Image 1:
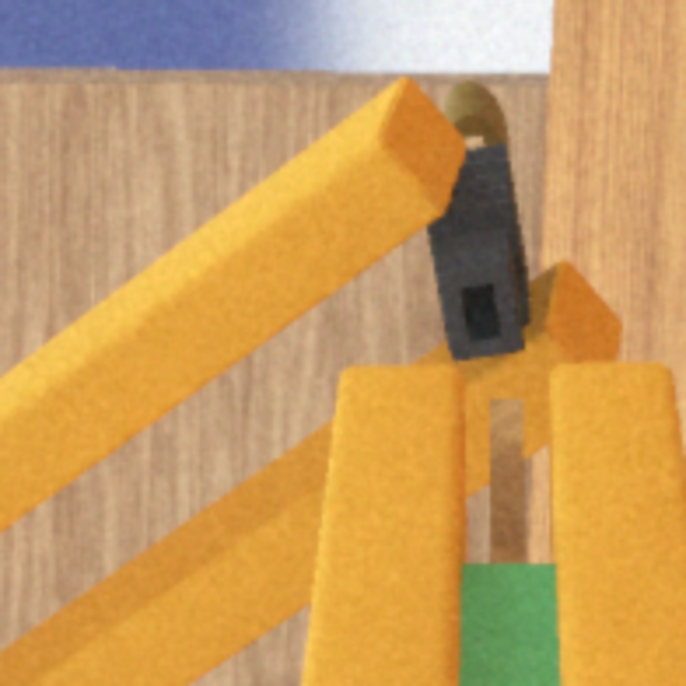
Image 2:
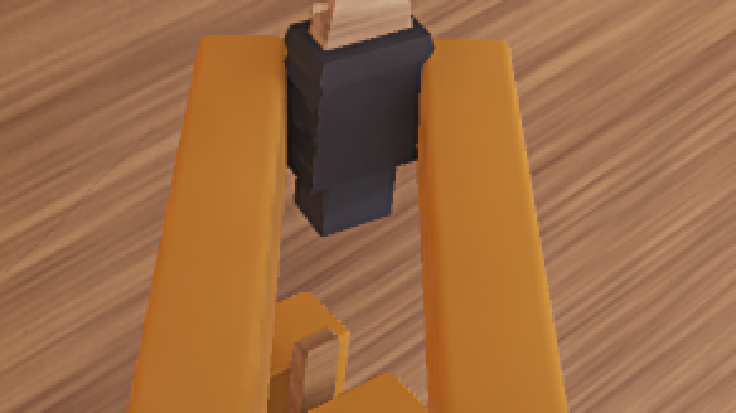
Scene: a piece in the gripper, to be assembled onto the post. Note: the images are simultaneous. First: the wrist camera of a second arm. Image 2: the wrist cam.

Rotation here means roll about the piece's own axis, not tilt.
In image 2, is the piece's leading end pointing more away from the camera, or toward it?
Away

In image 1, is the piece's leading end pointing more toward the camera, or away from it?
Toward

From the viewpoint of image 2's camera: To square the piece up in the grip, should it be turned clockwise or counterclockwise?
Clockwise

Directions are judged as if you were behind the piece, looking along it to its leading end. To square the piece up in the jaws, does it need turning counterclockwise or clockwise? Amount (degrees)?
30° clockwise

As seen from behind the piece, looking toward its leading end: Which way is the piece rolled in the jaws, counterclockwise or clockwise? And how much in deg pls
30° counterclockwise
